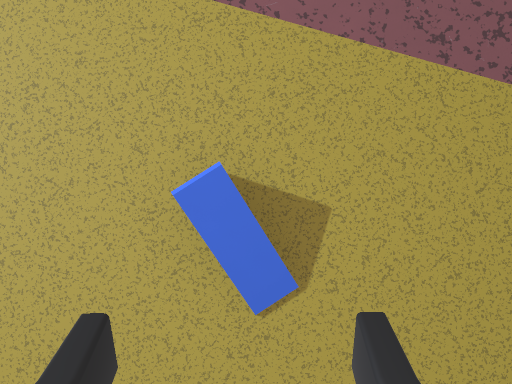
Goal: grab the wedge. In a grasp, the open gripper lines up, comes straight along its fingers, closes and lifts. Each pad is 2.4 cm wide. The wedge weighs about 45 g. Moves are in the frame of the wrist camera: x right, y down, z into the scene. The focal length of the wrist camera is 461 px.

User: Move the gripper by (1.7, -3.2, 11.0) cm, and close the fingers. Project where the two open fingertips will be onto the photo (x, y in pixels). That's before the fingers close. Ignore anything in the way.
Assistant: (204, 222) and (342, 221)

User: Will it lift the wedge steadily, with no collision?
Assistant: No

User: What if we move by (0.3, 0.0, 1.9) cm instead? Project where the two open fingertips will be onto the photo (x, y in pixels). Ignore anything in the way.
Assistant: (139, 326) and (351, 325)

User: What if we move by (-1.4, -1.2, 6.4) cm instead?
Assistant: (125, 271) and (293, 270)

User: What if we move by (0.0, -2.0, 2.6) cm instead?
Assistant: (135, 267) and (339, 266)
